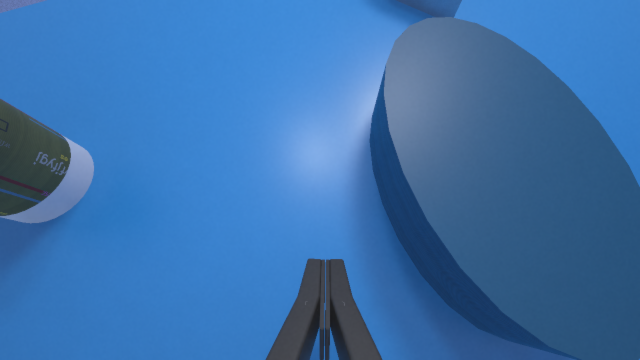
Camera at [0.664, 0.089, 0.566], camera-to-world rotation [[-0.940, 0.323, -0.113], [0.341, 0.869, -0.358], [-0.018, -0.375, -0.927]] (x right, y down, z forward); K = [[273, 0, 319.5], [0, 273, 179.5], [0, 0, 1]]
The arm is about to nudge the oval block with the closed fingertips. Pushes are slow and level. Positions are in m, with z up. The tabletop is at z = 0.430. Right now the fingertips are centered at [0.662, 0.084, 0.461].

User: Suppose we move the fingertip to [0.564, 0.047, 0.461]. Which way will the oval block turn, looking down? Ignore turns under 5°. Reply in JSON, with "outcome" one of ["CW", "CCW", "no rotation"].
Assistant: {"outcome": "CW"}

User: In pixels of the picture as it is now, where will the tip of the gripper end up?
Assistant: [499, 115]

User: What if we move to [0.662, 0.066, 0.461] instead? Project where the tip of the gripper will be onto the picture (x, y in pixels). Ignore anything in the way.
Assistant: [309, 227]
